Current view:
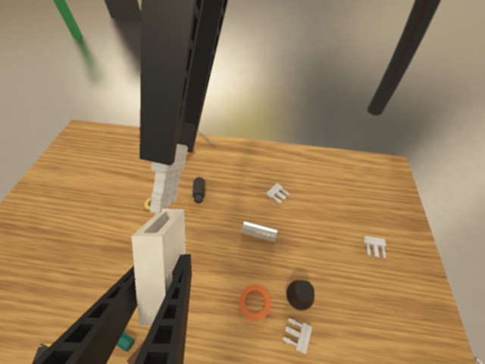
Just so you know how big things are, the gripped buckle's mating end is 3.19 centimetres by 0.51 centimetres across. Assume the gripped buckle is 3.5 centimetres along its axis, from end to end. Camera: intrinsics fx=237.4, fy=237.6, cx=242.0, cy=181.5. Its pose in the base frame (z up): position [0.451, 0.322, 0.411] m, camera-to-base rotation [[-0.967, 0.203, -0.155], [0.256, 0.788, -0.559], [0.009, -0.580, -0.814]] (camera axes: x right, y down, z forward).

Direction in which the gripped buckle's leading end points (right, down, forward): [-0.19, 0.97, 0.12]
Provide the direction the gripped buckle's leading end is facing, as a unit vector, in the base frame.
[0.36, 0.65, -0.67]
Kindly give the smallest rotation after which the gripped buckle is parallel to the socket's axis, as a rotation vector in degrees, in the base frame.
[-2, 8, 7]
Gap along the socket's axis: 6.5 mm
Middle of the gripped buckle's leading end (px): (164, 206)
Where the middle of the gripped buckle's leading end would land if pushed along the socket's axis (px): (164, 217)
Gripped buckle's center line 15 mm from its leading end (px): (168, 179)
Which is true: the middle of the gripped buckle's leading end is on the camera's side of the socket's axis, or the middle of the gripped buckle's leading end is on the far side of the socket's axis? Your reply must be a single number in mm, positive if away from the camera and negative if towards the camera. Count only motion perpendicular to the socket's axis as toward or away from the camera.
4.7
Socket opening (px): (161, 220)
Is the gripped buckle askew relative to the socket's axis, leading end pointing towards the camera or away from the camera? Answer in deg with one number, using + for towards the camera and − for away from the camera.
0
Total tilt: 11 degrees
